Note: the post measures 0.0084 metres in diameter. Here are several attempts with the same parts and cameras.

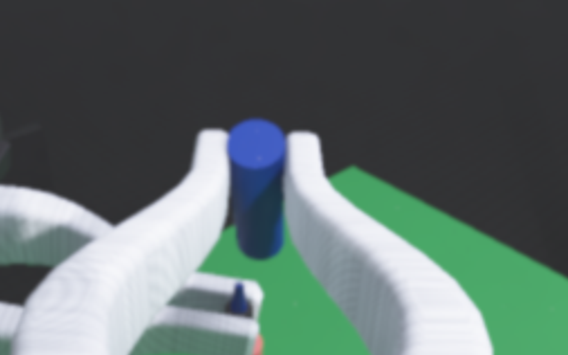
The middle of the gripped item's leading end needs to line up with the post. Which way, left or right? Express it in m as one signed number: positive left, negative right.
0.0049
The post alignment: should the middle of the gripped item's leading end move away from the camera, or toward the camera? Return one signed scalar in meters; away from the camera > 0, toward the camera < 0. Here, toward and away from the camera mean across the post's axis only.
0.0001
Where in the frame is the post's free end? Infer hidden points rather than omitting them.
[239, 284]

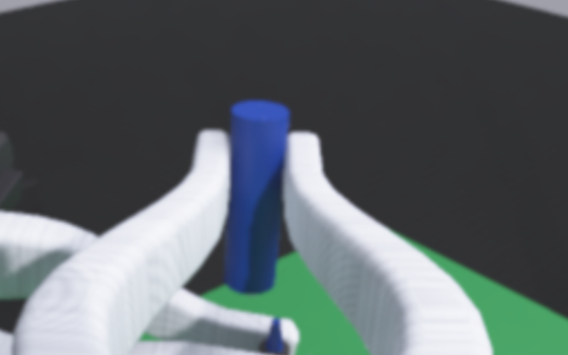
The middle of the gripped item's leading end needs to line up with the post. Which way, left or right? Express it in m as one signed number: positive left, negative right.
-0.0066
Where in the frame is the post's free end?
[276, 321]

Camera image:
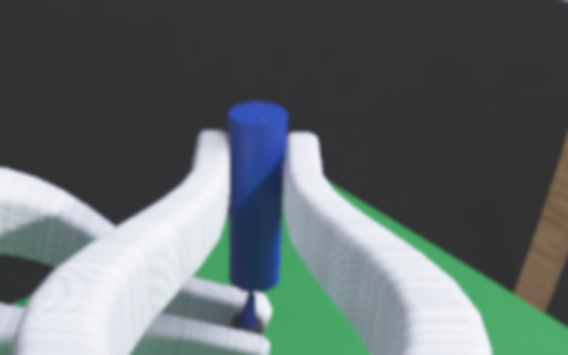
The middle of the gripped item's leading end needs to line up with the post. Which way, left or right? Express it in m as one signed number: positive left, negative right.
-0.0003
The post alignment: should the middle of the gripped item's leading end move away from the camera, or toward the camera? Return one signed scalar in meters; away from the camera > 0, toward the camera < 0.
-0.0020
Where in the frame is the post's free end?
[252, 296]

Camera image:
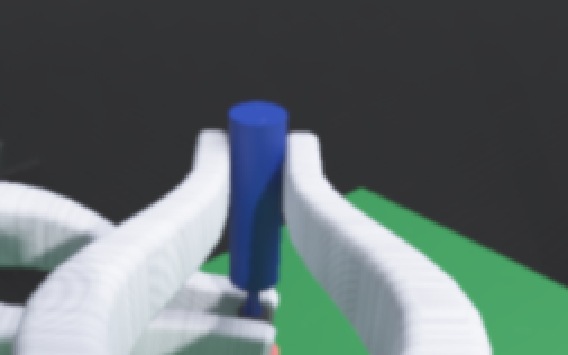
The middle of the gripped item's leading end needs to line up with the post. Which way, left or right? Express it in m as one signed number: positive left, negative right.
0.0000
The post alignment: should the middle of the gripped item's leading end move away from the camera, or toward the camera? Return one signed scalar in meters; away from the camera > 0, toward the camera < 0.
0.0000
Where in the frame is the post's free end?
[253, 284]

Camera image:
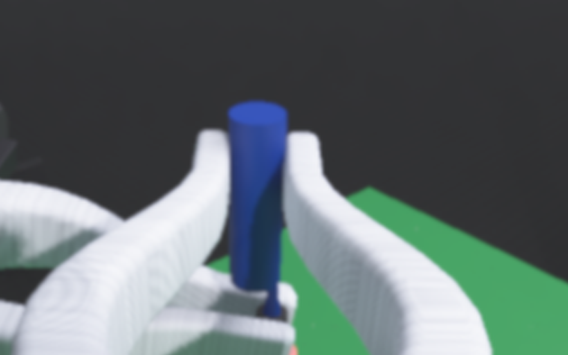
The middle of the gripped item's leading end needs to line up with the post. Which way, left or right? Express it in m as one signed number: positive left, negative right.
-0.0042
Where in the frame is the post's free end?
[273, 285]

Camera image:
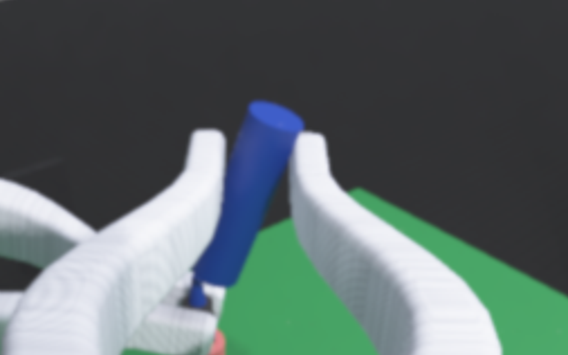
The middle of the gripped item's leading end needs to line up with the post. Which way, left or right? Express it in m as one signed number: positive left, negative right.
0.0039
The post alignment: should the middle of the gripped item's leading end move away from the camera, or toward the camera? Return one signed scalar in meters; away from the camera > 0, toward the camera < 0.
0.0066
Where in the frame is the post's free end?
[196, 275]

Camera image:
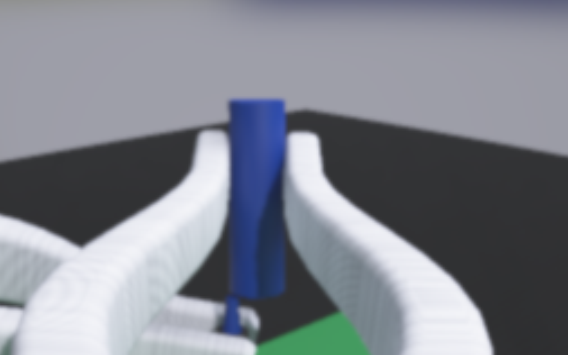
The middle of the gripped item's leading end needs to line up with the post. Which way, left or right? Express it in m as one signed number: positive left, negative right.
0.0051
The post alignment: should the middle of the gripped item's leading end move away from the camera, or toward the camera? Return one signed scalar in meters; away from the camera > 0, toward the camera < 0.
-0.0026
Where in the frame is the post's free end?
[232, 297]

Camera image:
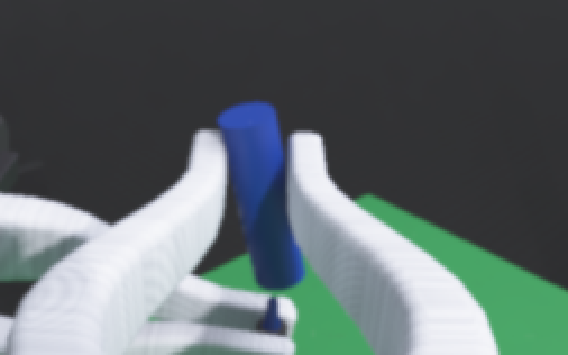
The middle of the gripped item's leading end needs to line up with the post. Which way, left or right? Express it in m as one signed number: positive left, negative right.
0.0013
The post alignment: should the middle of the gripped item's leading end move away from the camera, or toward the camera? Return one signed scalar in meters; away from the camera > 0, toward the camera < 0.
-0.0013
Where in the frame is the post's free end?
[273, 299]
